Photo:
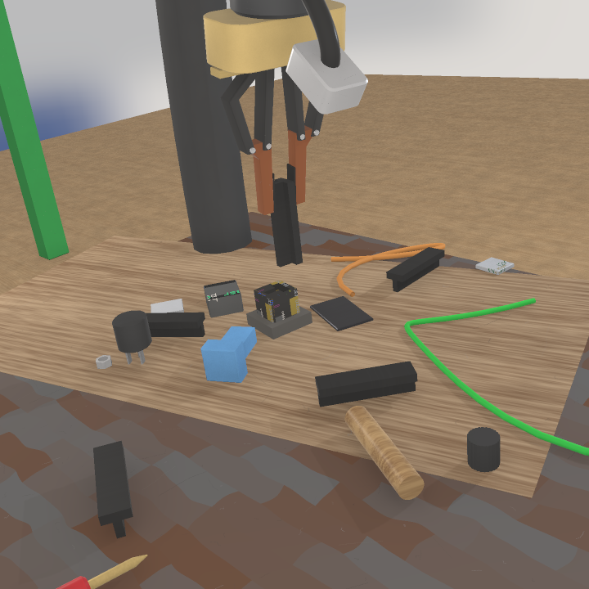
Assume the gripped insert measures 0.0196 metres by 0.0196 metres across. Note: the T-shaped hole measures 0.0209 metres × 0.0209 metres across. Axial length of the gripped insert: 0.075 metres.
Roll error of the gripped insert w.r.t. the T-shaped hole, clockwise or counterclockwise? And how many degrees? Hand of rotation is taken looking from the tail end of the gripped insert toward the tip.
0 deg
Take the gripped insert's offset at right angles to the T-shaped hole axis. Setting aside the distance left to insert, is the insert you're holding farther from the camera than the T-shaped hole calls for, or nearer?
Nearer
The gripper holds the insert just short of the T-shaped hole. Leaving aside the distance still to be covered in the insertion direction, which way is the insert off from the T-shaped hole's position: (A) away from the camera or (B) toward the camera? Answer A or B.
B
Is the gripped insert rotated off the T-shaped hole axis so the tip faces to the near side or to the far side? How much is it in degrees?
0 deg
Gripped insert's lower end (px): (287, 263)
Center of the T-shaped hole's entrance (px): (275, 289)
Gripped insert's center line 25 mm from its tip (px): (284, 236)
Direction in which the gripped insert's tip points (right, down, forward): [0.10, 0.91, 0.41]
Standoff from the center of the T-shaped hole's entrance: 29.9 mm
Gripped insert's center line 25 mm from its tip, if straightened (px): (284, 237)
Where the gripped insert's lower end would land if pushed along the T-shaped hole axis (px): (291, 293)
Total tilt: 1 deg
